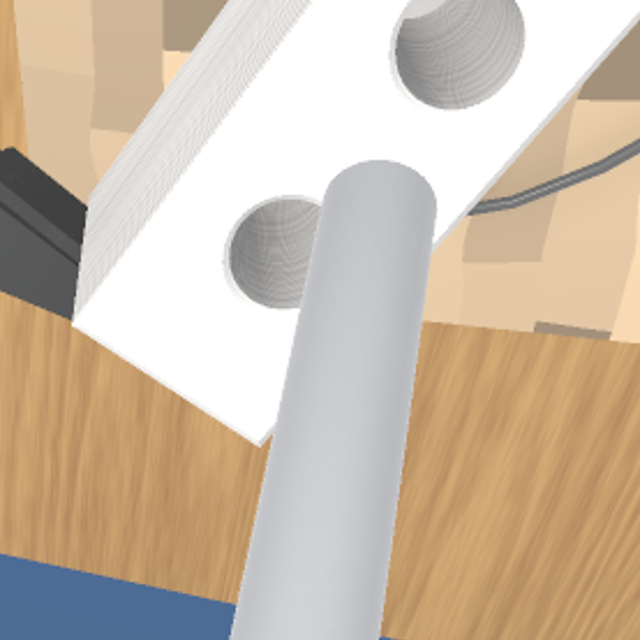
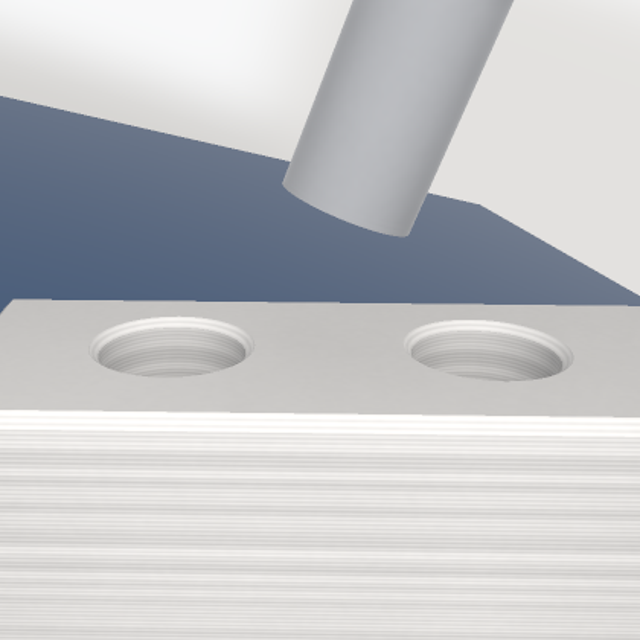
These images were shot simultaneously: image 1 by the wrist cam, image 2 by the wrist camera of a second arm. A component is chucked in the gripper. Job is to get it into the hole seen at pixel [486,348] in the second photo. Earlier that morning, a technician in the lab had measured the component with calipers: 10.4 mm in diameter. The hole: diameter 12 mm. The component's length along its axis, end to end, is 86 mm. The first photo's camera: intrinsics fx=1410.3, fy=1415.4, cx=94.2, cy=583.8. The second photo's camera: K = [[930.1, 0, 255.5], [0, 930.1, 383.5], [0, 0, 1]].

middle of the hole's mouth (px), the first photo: [288, 258]
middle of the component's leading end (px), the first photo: [379, 208]
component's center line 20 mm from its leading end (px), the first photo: [353, 358]
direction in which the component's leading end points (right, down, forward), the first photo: [0.23, -0.78, 0.58]
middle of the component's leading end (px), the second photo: [345, 207]
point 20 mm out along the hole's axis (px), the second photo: [516, 90]
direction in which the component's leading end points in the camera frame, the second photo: [-0.35, 0.86, 0.37]
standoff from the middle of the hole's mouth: 11.3 mm
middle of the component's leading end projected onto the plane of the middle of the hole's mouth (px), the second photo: [339, 346]
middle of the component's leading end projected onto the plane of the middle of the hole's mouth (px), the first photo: [365, 165]
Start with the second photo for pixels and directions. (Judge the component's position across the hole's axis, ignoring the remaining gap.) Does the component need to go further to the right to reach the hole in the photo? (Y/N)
Y
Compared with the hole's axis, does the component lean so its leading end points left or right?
left
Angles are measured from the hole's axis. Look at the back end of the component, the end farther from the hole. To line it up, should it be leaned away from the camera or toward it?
Toward it
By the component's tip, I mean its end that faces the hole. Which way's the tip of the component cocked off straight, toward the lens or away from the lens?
Toward
